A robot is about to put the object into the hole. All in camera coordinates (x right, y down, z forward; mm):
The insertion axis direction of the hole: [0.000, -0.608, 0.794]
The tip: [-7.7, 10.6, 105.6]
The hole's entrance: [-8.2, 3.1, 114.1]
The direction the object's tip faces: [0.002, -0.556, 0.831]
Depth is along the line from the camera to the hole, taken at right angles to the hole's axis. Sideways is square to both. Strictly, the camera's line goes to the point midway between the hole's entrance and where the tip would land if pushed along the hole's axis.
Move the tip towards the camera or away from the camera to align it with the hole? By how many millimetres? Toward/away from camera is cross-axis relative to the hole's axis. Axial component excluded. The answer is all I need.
0.7 mm towards

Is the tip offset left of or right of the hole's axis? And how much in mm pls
0.5 mm right

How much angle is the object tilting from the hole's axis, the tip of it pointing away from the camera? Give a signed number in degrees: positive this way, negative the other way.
4
